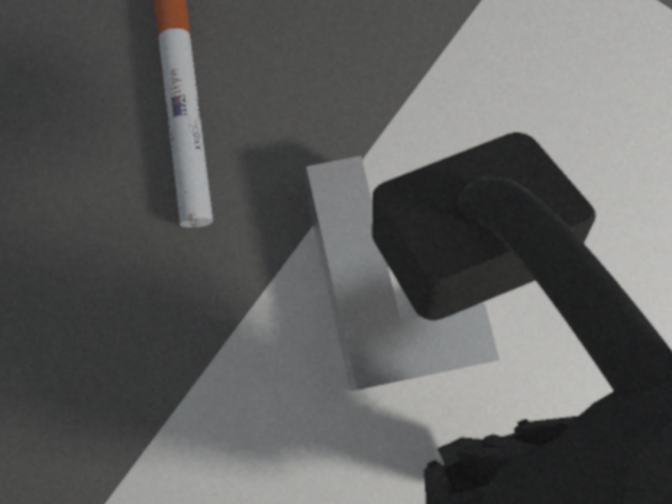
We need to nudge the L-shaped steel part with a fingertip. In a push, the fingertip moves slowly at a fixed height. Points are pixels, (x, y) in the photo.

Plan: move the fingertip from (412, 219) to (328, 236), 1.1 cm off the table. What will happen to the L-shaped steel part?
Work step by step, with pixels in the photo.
In the photo, it goes mostly left.
The center of mass is at (379, 293).
The push's line passes above the center of mass.
Pushing left, above the center of mass, turns it counterclockwise.
Answer: It slides, and turns counterclockwise by about 35° (seen from above).
